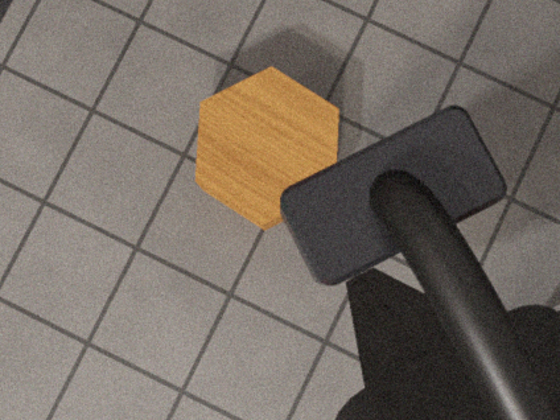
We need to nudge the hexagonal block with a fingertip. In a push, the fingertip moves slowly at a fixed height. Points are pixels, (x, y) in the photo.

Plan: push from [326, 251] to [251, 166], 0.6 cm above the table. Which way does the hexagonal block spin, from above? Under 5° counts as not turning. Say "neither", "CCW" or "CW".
CW
